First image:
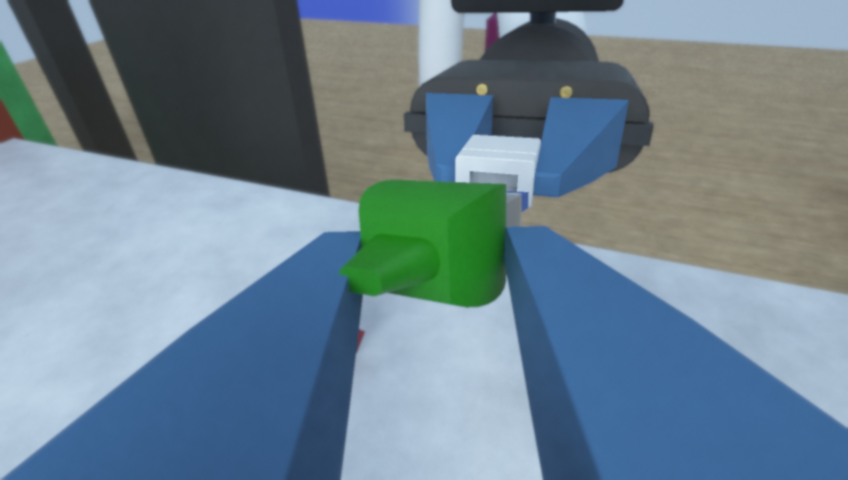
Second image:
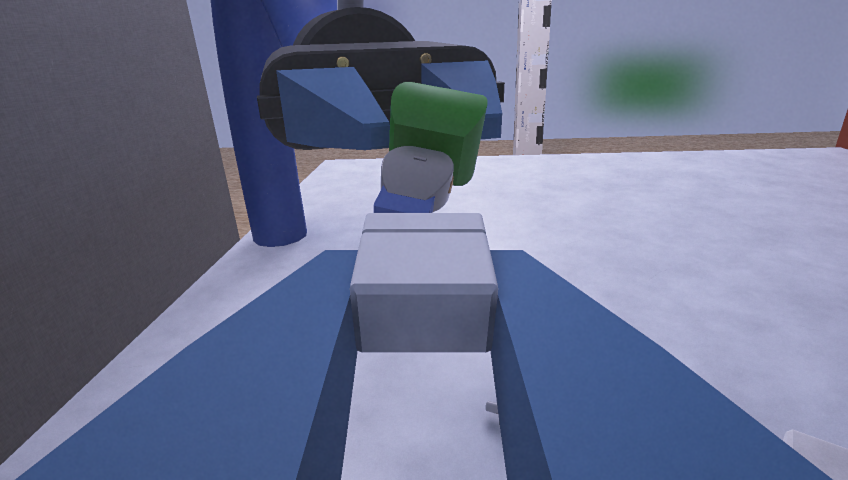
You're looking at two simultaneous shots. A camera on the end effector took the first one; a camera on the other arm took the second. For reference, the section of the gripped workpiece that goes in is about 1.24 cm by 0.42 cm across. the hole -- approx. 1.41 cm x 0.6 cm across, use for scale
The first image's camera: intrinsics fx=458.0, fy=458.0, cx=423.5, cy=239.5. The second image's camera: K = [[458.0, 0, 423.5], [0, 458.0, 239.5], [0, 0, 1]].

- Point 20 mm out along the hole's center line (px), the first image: (480, 210)
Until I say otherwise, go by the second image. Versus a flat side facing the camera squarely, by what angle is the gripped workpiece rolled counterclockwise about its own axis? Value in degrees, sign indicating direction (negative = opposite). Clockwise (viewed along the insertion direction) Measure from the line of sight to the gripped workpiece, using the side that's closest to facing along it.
-15
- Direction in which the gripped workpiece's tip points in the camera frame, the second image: [-0.22, 0.65, -0.73]
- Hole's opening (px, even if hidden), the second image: (424, 243)
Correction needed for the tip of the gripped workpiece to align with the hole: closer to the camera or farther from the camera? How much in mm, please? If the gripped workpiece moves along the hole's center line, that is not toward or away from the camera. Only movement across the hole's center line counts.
Closer, 0.4 mm
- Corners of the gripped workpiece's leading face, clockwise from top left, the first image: (486, 189), (528, 191), (528, 206), (486, 204)
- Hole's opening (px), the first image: (493, 182)
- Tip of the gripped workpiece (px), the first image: (506, 198)
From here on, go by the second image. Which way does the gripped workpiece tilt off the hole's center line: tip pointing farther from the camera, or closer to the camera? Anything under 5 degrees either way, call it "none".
Farther
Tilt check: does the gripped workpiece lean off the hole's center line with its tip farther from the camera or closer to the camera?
Farther
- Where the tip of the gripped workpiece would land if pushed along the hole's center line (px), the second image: (397, 243)
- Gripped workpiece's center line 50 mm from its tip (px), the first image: (410, 252)
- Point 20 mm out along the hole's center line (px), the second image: (424, 198)
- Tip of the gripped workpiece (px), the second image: (399, 218)
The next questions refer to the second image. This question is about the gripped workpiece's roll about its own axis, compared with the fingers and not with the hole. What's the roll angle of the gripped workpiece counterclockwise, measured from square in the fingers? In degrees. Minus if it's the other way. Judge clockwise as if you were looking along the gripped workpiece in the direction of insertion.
1
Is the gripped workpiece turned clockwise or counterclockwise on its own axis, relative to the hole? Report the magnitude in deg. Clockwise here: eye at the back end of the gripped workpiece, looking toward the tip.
Counterclockwise, 6 degrees
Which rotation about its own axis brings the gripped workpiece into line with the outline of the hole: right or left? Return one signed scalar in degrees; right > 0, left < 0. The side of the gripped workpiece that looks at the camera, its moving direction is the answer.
-6
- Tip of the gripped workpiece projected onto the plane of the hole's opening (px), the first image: (511, 184)
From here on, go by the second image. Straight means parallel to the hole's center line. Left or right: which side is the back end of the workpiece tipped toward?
Right
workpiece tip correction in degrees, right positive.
12
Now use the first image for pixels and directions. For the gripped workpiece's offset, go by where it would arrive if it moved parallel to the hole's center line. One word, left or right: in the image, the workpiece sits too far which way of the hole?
right
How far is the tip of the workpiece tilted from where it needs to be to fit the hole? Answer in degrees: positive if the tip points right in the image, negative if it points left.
+15°
